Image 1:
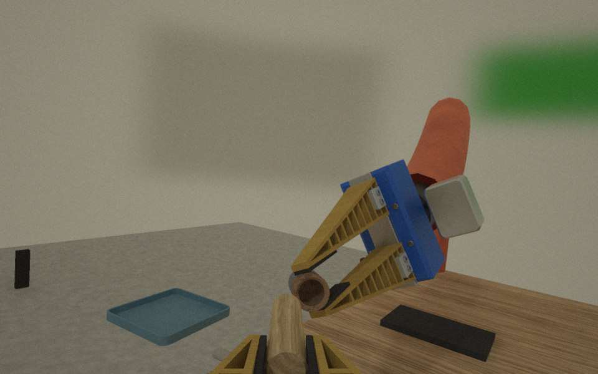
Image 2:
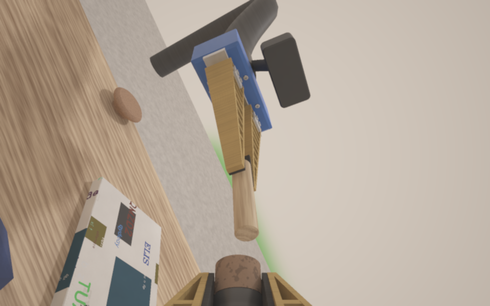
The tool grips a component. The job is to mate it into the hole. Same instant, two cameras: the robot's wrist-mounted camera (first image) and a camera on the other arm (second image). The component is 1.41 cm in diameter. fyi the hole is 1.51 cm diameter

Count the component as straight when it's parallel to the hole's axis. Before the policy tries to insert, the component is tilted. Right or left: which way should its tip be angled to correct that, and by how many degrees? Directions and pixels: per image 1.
Left, 5 degrees
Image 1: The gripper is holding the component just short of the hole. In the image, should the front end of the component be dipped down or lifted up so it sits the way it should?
down
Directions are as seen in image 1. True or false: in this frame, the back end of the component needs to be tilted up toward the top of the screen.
True
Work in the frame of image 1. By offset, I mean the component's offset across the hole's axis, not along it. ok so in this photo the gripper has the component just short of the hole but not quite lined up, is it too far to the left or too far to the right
too far to the left
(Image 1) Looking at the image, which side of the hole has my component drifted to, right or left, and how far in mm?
Left, 16.5 mm
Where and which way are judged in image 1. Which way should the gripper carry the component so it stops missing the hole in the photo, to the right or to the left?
It should carry it to the right.
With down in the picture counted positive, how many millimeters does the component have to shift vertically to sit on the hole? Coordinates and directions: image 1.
-1.3 mm
